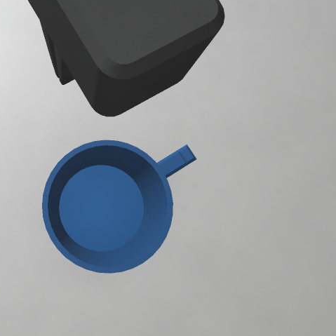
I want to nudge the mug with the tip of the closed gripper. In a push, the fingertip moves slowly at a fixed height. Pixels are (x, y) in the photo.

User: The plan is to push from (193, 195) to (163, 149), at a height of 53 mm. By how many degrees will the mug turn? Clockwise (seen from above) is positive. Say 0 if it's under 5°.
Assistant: -26

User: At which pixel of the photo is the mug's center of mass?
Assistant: (110, 202)

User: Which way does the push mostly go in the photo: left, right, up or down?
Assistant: up
